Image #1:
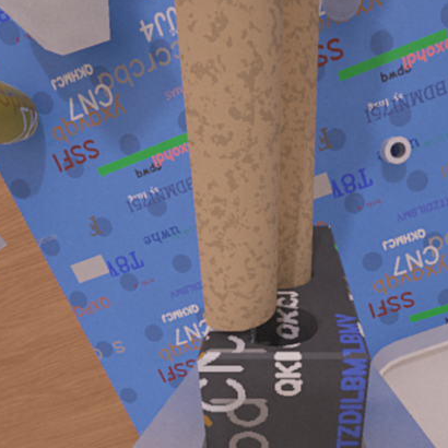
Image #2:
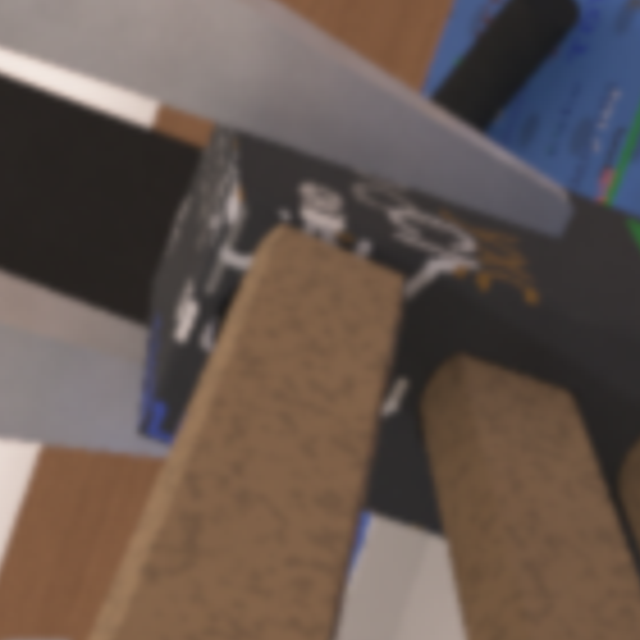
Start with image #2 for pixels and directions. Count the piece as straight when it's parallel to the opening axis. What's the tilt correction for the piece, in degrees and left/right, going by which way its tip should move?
8.6° left
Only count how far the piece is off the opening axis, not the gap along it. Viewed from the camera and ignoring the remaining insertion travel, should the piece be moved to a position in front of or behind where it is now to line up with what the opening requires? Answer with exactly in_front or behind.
behind
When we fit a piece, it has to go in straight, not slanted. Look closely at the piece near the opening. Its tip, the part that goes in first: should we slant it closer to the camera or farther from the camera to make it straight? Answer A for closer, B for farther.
A
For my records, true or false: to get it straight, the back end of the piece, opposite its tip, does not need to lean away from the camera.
False
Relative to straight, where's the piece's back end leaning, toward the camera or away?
It's leaning toward the camera.
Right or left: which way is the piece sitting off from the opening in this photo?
right
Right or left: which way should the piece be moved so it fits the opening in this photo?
left
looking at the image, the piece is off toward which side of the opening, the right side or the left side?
the right side
